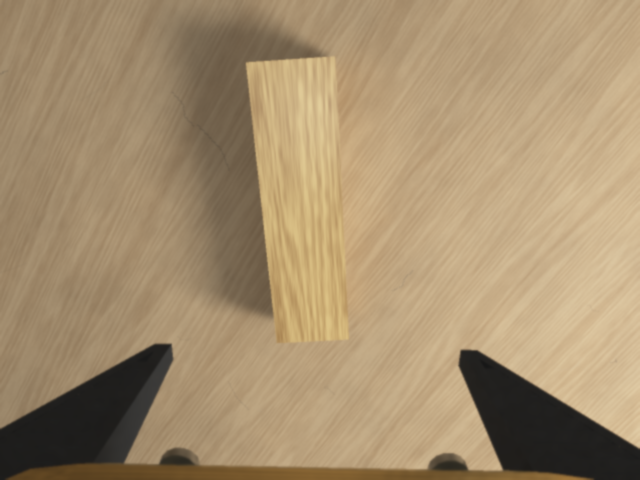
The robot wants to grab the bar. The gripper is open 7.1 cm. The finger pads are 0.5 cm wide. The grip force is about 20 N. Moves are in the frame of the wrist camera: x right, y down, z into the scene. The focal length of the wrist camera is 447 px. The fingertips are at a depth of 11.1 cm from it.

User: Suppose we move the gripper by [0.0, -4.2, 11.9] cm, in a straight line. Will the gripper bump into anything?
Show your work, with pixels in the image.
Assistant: Path of the gripper's tip: [316, 354] to [319, 214]
Height above the table: 13.9 cm to 1.3 cm
Nothing is in the way.
Answer: No.

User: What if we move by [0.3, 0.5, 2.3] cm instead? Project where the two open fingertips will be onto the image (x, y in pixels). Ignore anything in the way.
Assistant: [207, 348] and [444, 353]

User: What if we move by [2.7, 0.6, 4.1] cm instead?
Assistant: [292, 338] and [501, 343]

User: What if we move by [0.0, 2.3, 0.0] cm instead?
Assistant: [172, 444] and [459, 449]

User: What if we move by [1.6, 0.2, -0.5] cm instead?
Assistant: [234, 365] and [534, 371]
